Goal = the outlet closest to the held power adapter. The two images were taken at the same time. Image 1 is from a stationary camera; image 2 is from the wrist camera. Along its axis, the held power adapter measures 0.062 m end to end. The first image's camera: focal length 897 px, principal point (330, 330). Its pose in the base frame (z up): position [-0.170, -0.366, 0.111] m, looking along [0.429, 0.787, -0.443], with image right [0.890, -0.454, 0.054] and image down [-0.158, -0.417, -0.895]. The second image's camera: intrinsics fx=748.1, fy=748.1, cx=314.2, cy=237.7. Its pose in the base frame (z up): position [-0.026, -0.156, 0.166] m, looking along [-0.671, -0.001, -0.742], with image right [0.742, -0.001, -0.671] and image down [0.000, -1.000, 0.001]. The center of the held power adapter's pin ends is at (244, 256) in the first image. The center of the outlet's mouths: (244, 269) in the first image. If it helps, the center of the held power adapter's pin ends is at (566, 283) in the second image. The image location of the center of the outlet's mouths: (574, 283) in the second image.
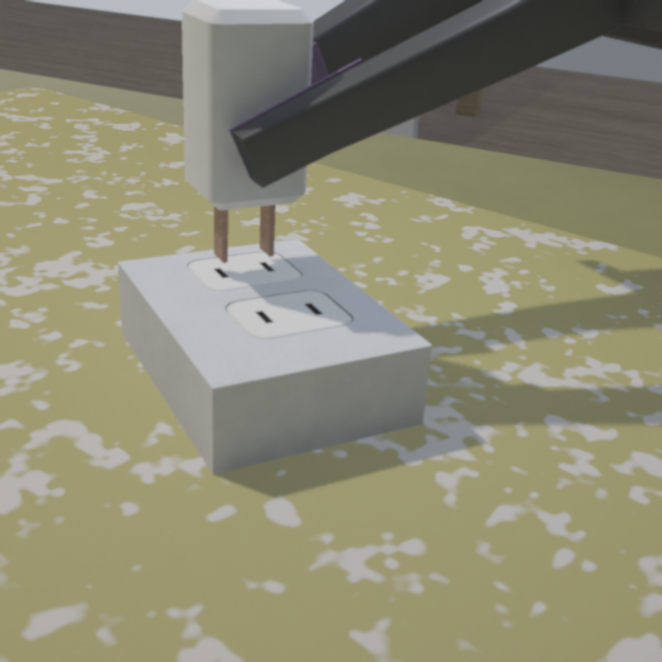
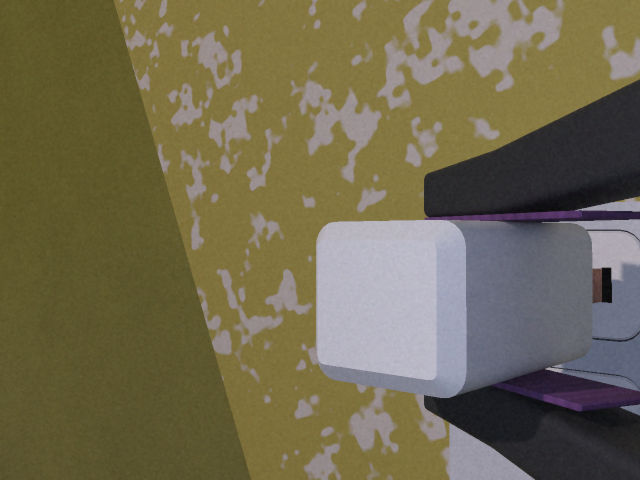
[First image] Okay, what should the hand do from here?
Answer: It's lined up and straight, so guide it straight in.
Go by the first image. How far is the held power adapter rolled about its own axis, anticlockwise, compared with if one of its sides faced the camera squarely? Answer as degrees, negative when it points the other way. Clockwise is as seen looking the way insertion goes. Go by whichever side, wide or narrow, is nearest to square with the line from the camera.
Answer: 22
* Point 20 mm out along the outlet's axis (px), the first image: (245, 195)
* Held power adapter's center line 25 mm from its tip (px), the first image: (245, 161)
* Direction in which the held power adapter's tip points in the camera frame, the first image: [-0.06, 0.89, 0.45]
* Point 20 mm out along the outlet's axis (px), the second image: (528, 288)
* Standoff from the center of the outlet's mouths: 3.7 mm
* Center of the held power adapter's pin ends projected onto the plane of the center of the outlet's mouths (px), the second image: (574, 282)
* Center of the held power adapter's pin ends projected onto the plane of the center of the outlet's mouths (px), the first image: (243, 269)
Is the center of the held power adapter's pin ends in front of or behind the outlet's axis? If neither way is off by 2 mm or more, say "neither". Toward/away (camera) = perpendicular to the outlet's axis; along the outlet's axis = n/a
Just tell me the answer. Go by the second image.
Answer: neither
